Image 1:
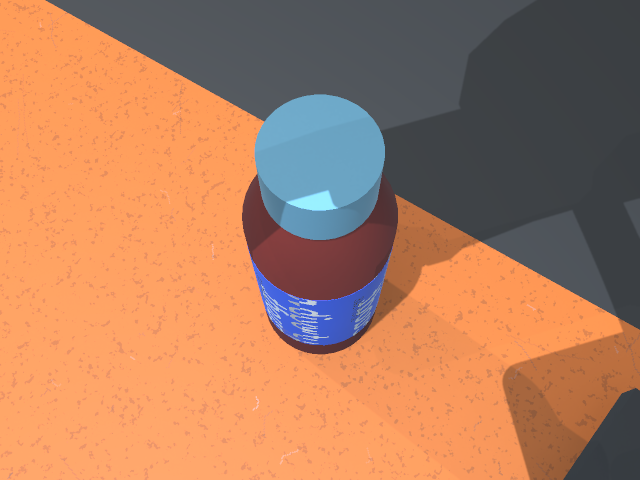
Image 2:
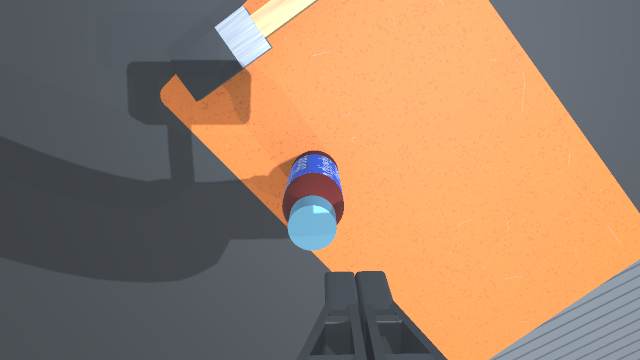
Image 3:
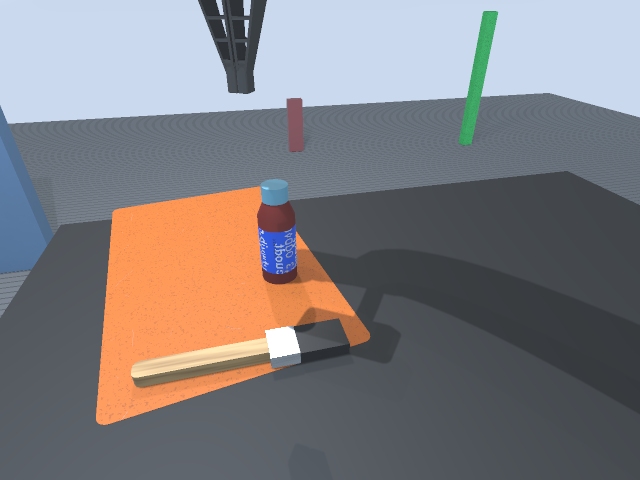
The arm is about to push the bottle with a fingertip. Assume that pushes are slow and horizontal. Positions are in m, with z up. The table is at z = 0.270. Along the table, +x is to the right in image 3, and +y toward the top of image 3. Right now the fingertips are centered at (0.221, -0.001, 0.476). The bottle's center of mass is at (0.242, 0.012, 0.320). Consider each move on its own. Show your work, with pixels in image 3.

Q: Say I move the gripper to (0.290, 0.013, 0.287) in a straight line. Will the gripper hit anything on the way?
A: Path of the gripper's tip: (241, 91) to (320, 261)
Height above the table: 0.206 m to 0.017 m
After 0.100 m, a finger hits the bottle at (281, 189).
Answer: Yes

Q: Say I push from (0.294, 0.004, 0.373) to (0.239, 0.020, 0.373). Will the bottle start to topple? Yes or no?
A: Center of mass: (277, 237)
Path: (324, 196) to (272, 190)
The push is 0.103 m up, and the edge of the base is 0.020 m past the center of mass.
Tipping takes table friction over about 0.2, and most tables have more.
Answer: Yes
